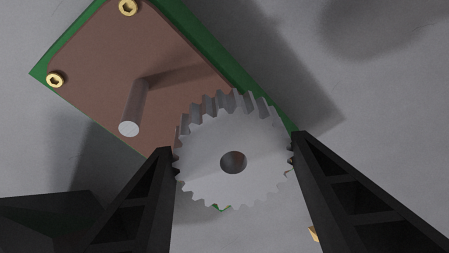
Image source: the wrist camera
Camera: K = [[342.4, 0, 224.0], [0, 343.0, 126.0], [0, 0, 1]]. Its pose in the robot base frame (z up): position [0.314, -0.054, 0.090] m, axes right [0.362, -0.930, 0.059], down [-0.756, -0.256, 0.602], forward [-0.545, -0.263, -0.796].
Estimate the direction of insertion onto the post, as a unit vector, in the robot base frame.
[0.00, 0.00, -1.00]
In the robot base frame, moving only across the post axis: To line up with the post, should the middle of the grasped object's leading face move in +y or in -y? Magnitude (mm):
+y, 29.1 mm
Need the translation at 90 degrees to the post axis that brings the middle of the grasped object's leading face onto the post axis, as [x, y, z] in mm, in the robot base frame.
[-8.1, 29.1, 0.0]
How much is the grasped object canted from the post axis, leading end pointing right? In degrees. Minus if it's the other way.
1
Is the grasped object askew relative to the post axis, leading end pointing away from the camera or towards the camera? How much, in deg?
away, 10°
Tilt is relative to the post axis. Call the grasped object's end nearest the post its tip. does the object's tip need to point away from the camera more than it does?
no
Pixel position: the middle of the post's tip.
x=128, y=129
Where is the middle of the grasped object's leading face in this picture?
x=229, y=139
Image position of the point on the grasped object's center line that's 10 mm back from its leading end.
x=232, y=157
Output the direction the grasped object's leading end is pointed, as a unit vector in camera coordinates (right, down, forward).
[-0.07, -0.46, 0.88]
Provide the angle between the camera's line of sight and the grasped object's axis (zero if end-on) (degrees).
30°
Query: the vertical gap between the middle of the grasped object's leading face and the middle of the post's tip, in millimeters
2.9 mm
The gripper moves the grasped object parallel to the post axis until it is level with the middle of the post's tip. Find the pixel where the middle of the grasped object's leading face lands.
x=228, y=133
